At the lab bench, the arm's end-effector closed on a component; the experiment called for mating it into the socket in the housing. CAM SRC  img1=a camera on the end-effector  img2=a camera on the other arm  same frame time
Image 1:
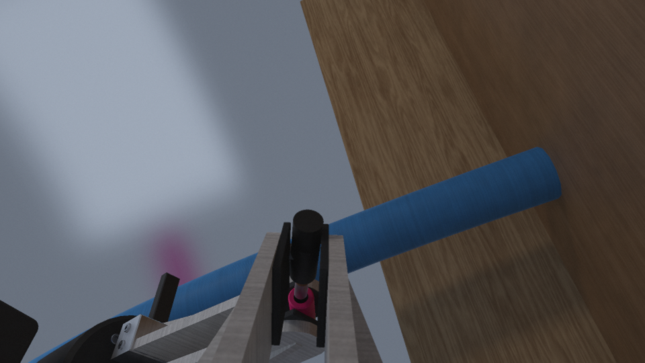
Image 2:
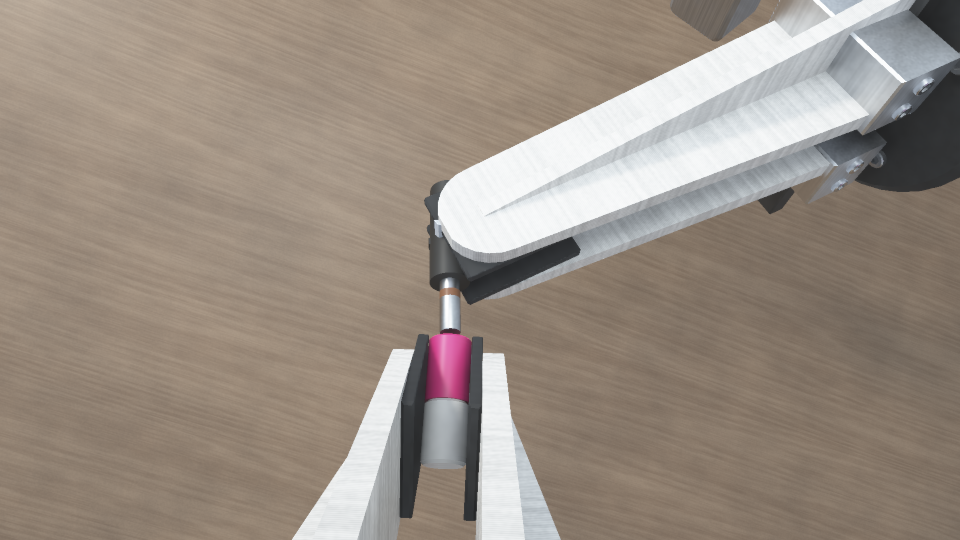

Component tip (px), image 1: (300, 293)
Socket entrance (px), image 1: (300, 296)
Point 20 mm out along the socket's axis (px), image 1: (296, 262)
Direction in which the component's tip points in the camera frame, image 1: [-0.09, 0.73, 0.67]
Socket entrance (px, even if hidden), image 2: (450, 340)
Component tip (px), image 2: (450, 332)
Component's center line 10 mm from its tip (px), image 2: (449, 288)
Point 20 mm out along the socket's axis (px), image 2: (456, 249)
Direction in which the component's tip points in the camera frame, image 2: [0.03, 0.85, -0.52]
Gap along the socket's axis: 1.5 mm
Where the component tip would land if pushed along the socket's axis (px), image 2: (449, 340)
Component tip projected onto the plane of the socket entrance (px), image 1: (300, 296)

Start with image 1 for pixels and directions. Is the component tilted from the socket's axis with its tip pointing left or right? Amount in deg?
7° left

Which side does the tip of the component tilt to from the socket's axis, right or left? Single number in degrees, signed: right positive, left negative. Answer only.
-7

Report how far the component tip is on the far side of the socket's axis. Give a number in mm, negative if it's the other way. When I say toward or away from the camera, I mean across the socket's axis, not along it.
0.2

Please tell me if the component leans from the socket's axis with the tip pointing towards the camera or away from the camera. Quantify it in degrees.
3° towards

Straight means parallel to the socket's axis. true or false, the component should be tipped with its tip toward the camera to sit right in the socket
false

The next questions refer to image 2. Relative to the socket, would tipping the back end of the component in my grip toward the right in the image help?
Yes
